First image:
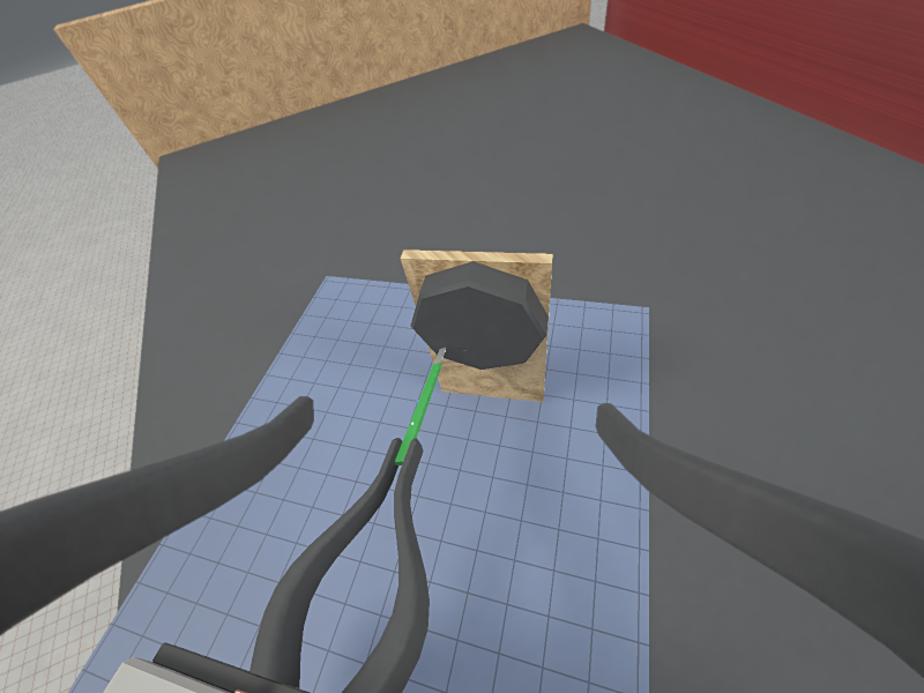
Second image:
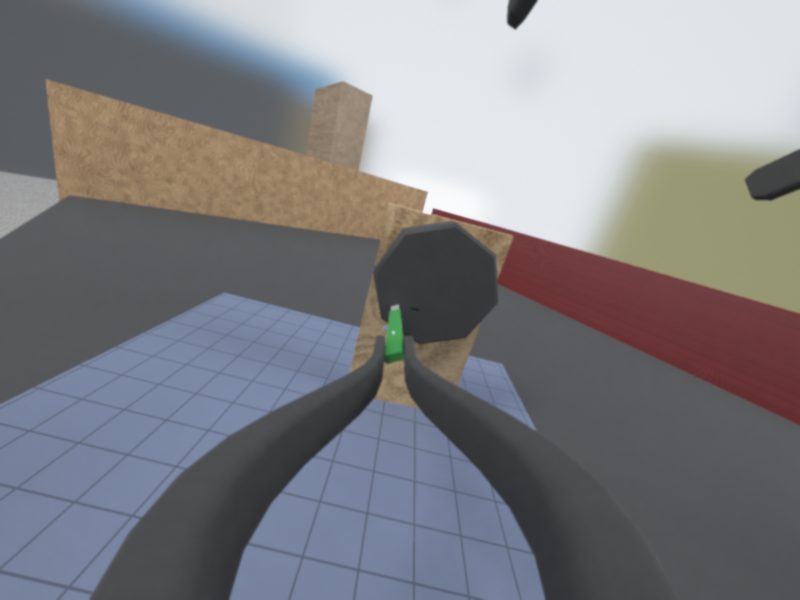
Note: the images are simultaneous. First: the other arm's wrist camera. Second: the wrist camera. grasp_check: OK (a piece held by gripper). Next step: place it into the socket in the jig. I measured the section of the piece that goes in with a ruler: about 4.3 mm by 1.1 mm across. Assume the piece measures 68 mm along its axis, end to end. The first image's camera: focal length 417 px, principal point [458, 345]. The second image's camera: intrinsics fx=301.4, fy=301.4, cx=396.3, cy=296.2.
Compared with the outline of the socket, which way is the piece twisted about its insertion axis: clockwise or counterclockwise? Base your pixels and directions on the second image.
It's twisted counterclockwise.
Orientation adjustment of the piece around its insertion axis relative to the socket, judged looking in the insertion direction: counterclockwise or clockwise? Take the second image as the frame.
clockwise
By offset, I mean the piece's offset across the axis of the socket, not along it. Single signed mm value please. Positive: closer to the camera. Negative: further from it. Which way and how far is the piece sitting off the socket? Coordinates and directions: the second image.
2.9
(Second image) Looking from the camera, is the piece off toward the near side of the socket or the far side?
Near side
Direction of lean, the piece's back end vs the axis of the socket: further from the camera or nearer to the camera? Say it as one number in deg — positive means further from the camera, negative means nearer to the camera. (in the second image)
-8
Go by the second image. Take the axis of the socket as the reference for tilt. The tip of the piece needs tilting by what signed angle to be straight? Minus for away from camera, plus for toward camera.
+8°
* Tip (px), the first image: [443, 348]
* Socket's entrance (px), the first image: [463, 349]
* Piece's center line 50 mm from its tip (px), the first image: [414, 428]
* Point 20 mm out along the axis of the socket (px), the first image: [455, 381]
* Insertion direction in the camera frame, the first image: [0.19, -0.80, 0.58]
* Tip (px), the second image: [395, 306]
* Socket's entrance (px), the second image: [415, 309]
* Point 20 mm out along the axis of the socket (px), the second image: [417, 325]
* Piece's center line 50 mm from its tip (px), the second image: [394, 338]
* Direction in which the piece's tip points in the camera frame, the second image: [0.00, -0.20, 0.98]
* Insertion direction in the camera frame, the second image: [0.00, -0.33, 0.94]
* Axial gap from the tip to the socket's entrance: 0.0003 m
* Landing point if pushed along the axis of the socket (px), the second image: [395, 306]
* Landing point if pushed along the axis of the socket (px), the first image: [443, 348]
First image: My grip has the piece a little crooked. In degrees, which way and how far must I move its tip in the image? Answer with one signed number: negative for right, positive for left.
4°
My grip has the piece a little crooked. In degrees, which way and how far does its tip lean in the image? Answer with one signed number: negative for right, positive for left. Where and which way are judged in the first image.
-4°
